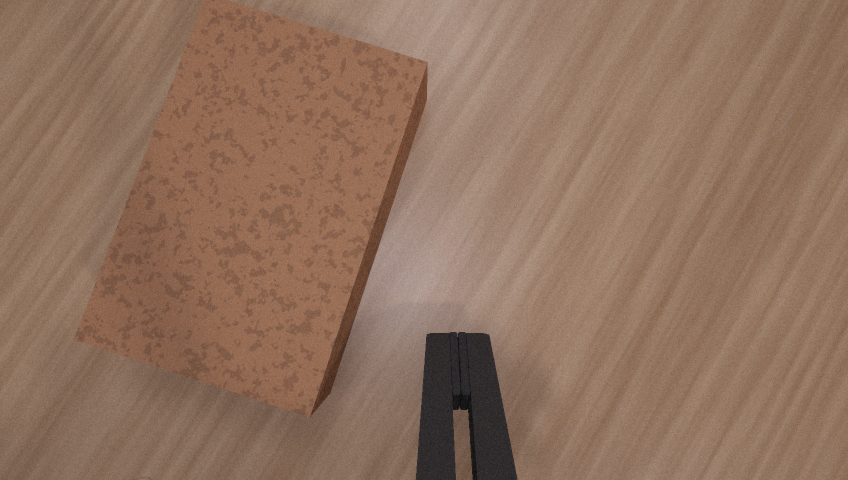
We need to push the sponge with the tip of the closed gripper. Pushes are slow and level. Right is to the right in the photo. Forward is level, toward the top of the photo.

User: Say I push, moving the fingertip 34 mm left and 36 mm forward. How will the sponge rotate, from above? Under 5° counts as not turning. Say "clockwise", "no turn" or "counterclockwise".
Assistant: counterclockwise

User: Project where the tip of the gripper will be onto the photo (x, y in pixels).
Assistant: (339, 214)
